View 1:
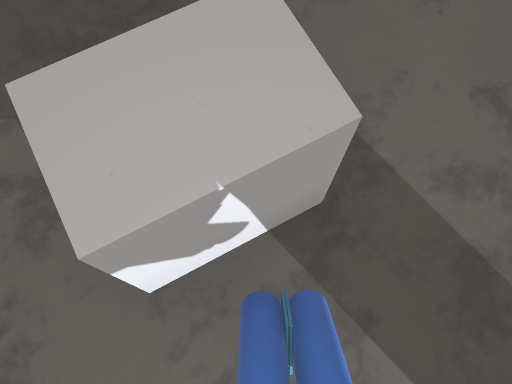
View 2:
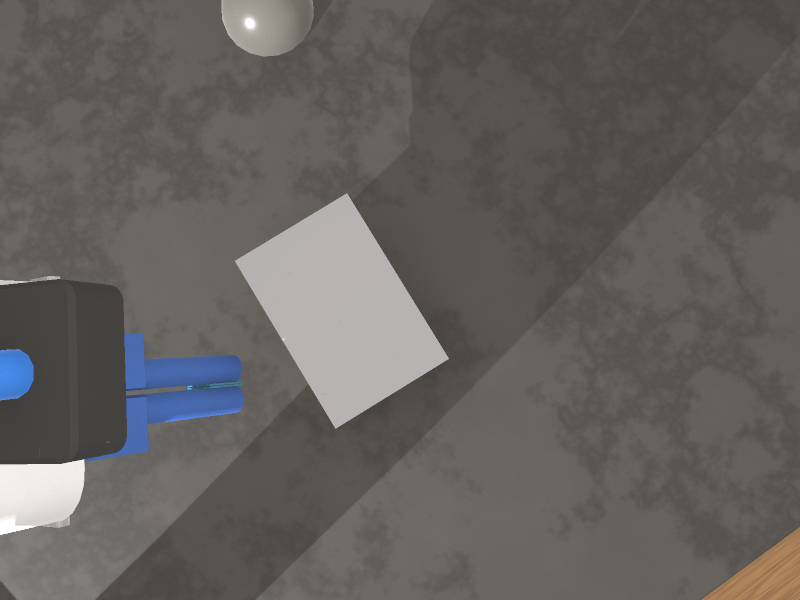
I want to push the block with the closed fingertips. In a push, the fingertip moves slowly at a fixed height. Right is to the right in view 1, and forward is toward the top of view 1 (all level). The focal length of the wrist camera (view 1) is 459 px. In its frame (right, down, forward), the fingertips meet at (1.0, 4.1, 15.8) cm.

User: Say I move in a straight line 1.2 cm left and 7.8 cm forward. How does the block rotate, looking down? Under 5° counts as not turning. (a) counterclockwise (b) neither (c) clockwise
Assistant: a

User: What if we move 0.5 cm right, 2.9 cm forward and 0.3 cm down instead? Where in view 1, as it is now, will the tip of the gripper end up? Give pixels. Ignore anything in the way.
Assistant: (295, 232)

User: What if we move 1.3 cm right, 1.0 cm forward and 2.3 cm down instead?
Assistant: (313, 289)
